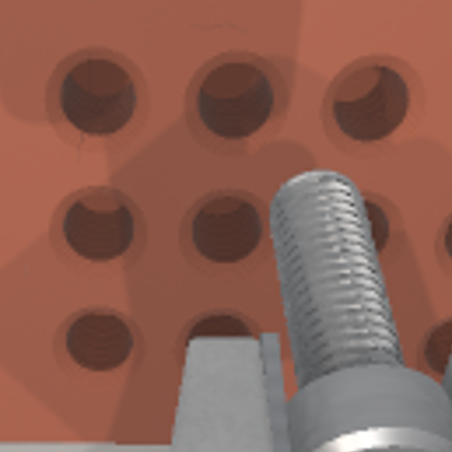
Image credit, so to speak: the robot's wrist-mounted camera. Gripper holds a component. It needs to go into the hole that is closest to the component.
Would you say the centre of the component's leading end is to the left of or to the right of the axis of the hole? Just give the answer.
Right
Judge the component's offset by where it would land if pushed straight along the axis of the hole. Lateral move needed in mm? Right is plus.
-5.3 mm
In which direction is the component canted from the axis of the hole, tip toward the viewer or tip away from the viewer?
Toward
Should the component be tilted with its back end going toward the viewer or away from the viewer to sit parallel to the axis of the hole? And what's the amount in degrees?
Toward, 16°
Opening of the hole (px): [236, 105]
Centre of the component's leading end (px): [314, 206]
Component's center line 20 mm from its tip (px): [343, 339]
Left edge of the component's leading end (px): [270, 219]
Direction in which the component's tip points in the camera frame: [-0.04, -0.77, 0.64]
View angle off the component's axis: 39°
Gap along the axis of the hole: 40.1 mm
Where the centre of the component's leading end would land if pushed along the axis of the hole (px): [275, 99]
